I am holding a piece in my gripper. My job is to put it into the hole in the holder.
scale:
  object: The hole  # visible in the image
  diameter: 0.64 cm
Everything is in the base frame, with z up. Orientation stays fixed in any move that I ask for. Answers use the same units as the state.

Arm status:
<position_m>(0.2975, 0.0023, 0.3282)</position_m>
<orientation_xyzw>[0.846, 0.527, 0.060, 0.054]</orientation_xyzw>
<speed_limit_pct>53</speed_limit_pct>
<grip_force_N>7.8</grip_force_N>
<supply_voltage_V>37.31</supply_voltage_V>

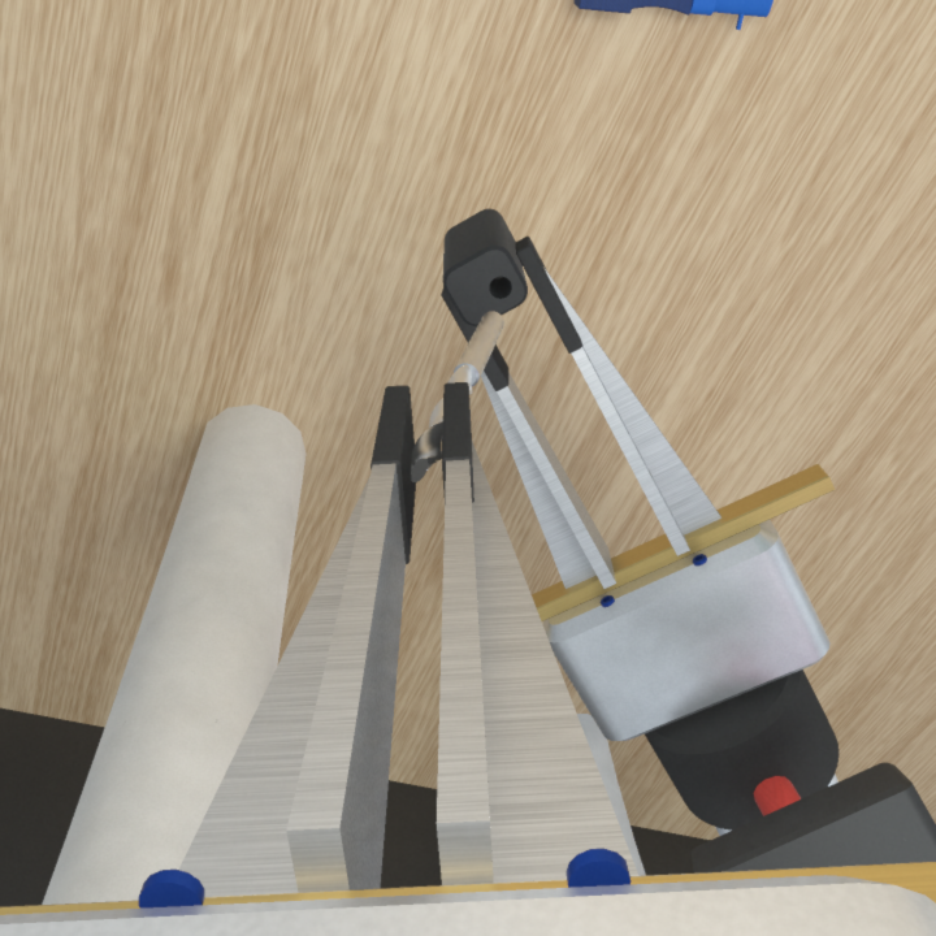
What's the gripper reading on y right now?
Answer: 0.0023 m
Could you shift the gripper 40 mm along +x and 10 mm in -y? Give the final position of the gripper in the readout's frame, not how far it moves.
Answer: (0.3375, -0.0077, 0.3282)
